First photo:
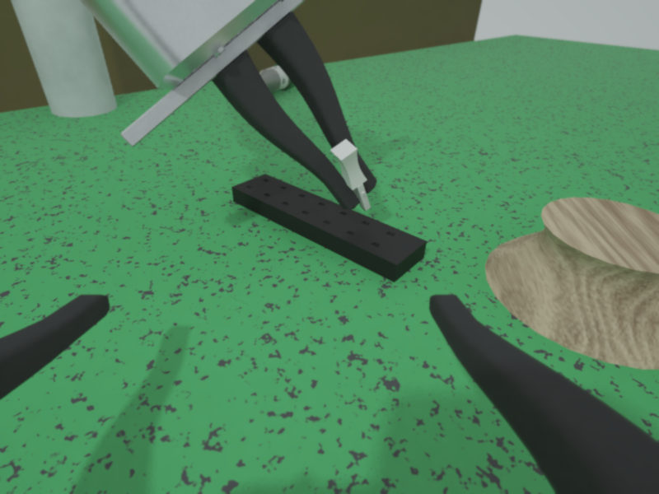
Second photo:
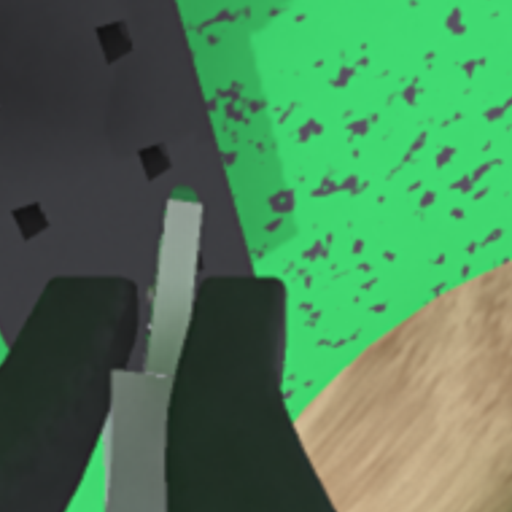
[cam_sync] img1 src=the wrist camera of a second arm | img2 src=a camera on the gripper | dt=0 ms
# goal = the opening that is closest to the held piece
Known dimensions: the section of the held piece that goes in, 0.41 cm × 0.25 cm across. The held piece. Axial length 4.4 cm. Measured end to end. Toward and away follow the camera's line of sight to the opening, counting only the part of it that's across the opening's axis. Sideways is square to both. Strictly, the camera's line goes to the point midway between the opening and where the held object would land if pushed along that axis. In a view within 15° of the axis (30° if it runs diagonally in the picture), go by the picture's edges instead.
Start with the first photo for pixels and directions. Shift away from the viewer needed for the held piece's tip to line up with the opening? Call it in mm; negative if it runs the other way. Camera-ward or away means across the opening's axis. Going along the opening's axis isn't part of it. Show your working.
The first photo: tip at (365, 209), opening at (366, 223)
The second photo: tip at (184, 191), opening at (155, 160)
Let g be the gap along the axis, d the offset away from the first photo's camera, and s the offset to the right in the first photo
s ≈ -1.0 mm
In the first photo it looks 6.8 mm out along the axis: 0.87 g + 0.5 d = 6.8
In the second photo it looks 0.5 mm across the axis (right is positive): 0.93 d + 0.37 s = 0.5
Solving: g = 7.3 mm, d = 0.9 mm
Answer: -0.9
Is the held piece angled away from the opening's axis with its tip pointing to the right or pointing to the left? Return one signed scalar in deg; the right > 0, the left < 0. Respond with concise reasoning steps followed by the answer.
Tip at (365, 209)
30 mm back along its center line: (351, 171)
If it were straight, that would be at (370, 154)
The difference has a component of 16.5 px to the left
At about 2.14 px/mm, that's 16.5 / 2.14 = 7.7 mm
Its tail end leans asin(7.7 / 30) = 15° that way, so its tip points to the right
Answer: 15
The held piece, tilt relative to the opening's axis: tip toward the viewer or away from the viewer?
Away
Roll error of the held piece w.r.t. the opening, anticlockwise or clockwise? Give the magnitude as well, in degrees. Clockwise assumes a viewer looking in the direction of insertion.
Clockwise, 20 deg
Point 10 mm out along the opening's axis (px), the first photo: (367, 206)
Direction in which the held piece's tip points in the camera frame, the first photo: [0.29, 0.50, 0.82]
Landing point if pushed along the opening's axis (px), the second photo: (154, 149)
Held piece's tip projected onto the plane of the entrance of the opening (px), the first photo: (364, 222)
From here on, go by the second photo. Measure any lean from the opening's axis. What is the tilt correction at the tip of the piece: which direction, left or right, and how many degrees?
Left, 29°
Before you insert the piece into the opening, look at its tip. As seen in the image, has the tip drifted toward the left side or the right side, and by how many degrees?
The right side, 29 degrees
